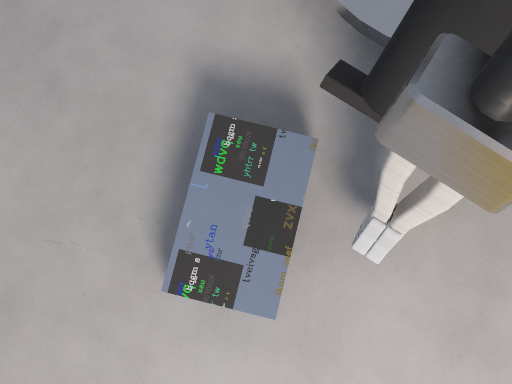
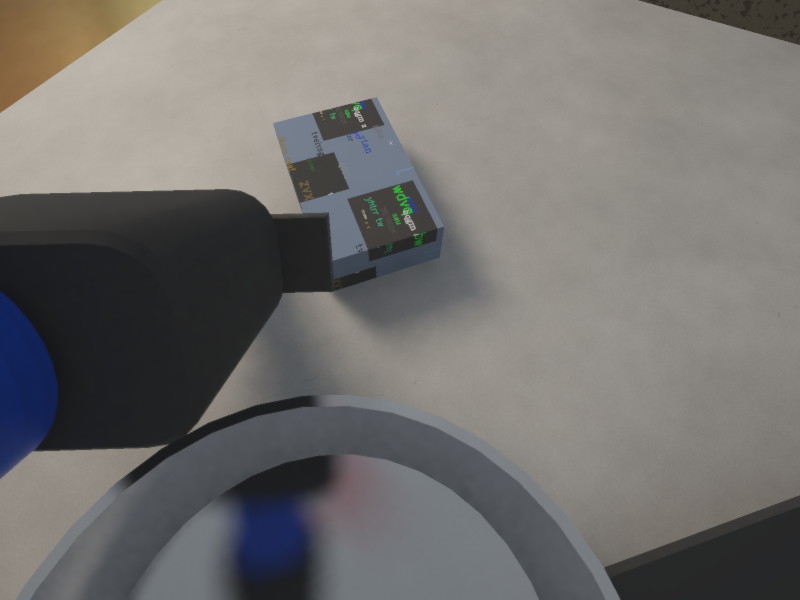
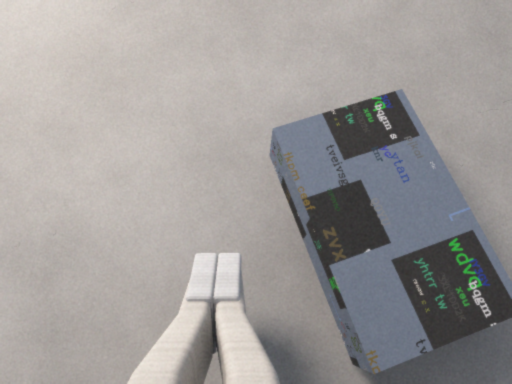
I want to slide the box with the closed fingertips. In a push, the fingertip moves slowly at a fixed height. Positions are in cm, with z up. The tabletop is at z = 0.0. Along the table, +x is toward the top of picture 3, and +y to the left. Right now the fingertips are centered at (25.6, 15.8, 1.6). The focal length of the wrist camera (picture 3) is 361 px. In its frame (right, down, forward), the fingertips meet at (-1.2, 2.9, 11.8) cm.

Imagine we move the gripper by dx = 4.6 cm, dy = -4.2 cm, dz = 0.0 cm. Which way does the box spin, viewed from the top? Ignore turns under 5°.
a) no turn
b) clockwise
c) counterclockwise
b
